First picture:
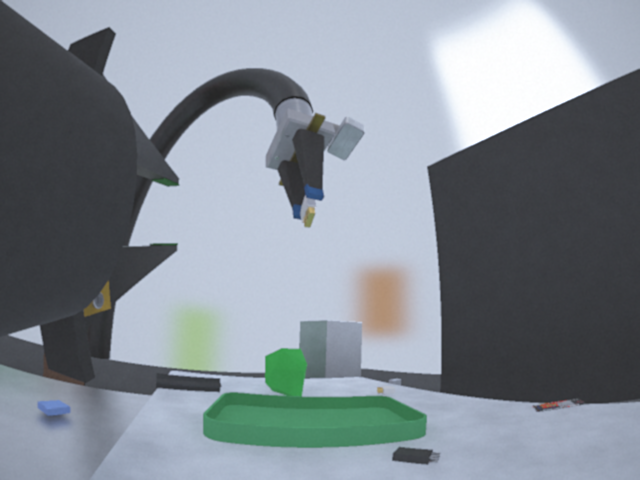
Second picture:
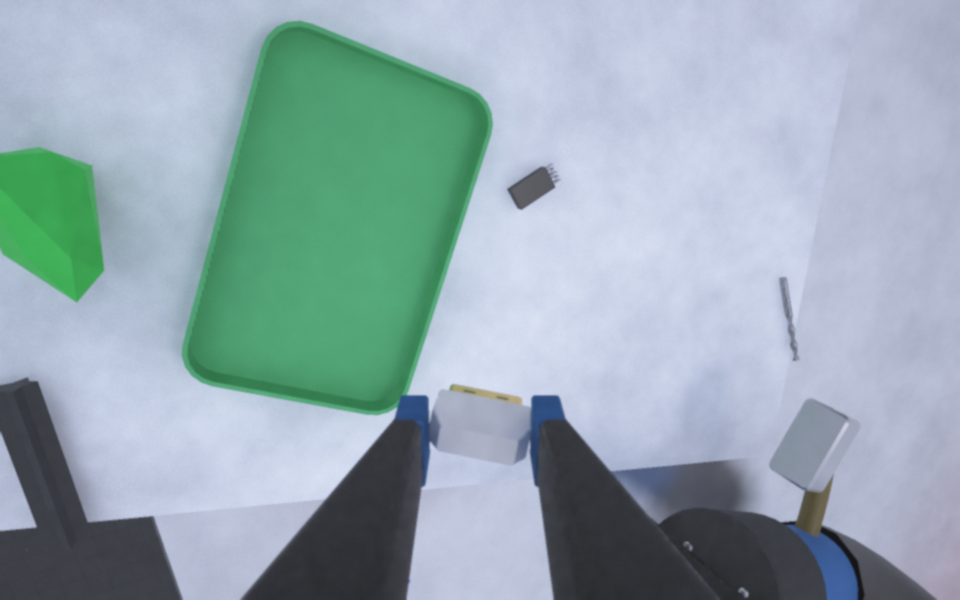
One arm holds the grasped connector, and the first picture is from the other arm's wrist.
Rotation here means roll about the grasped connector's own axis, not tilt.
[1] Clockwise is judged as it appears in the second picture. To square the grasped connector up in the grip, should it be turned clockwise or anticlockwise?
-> anticlockwise
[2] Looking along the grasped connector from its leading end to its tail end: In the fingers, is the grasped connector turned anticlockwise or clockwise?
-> anticlockwise
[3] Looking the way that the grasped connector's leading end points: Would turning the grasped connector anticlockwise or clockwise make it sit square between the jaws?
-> anticlockwise
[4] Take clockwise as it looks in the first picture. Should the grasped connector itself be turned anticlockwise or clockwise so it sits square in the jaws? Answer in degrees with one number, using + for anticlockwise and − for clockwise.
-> -10
